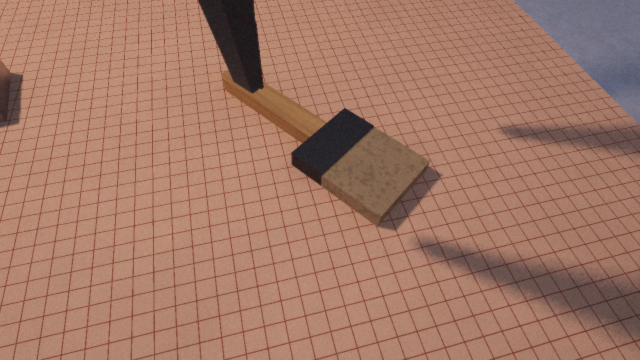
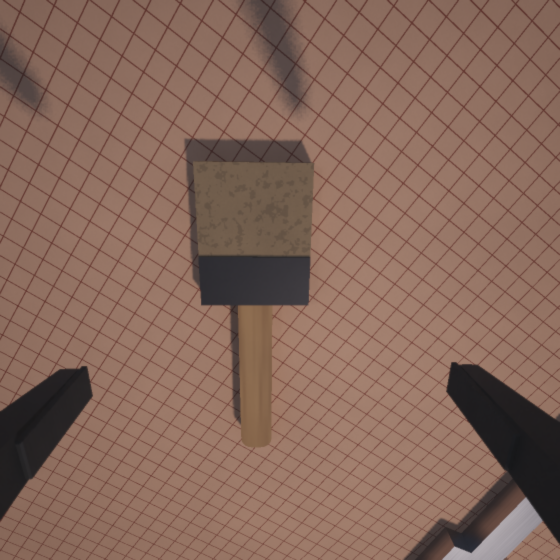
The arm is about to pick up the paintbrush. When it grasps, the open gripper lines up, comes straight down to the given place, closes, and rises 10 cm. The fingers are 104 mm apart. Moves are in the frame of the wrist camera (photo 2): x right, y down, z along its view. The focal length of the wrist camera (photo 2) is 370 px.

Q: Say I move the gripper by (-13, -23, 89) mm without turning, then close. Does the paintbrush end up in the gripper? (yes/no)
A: yes
